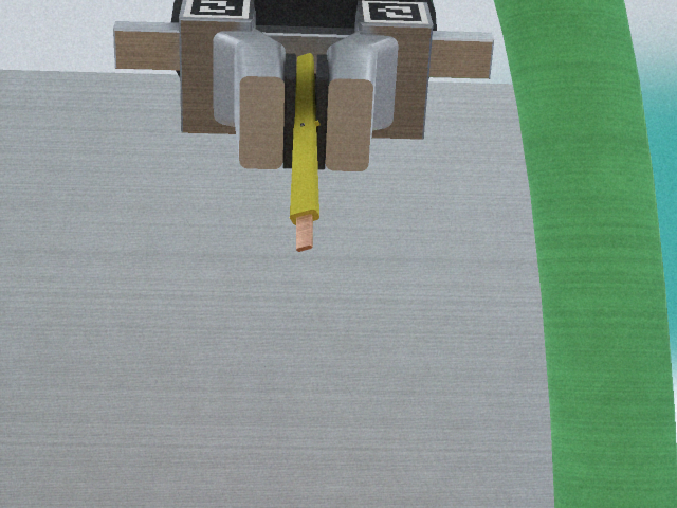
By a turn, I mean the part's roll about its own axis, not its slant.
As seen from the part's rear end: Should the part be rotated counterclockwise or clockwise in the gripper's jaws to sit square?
Counterclockwise
